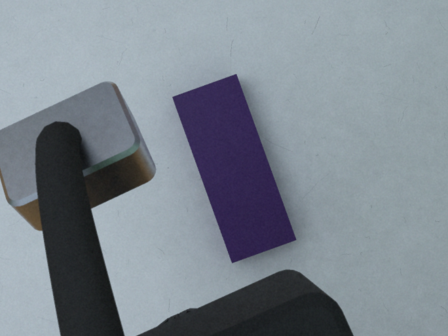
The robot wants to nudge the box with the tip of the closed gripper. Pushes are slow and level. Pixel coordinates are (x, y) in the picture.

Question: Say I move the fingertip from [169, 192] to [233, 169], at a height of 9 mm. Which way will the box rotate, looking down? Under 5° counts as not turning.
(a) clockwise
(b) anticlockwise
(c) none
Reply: c
